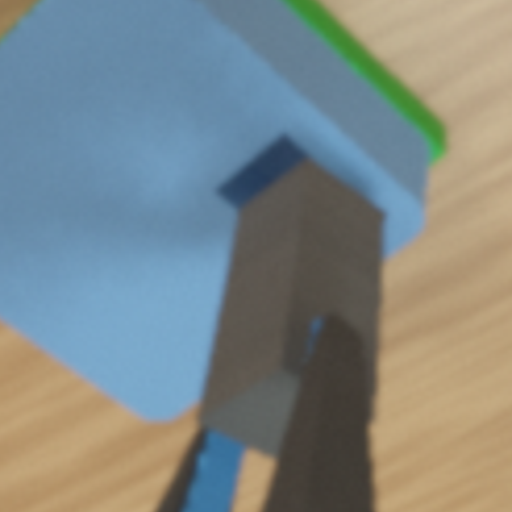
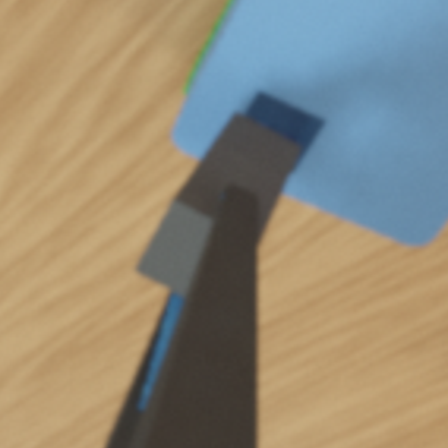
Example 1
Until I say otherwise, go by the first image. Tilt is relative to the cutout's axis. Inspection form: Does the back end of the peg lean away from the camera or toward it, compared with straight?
The back end leans 11° away from the camera.
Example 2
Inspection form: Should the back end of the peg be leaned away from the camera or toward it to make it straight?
The back end should be leaned 11° toward the camera.
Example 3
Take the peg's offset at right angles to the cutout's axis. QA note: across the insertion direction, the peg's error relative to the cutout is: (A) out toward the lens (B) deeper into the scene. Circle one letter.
A
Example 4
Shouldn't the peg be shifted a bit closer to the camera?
No
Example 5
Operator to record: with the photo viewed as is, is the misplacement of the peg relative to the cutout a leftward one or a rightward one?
Rightward
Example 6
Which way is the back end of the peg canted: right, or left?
It's canted right.
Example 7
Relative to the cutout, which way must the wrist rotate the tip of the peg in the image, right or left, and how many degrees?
Right, 6 degrees
